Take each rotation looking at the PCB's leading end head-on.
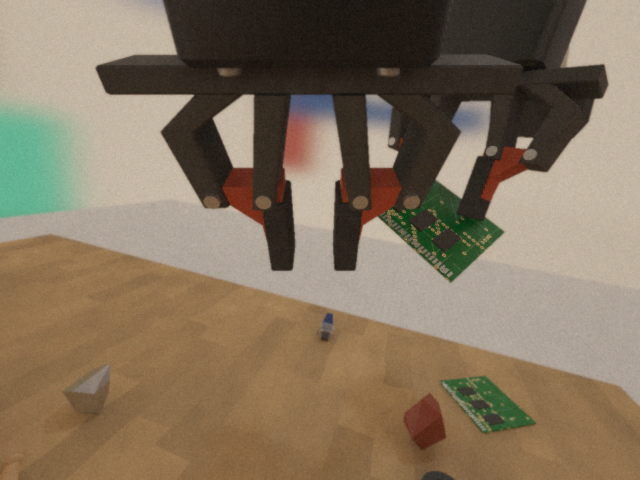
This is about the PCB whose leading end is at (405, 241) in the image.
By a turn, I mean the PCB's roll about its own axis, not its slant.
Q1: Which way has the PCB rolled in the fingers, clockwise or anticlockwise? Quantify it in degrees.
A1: clockwise, 28°
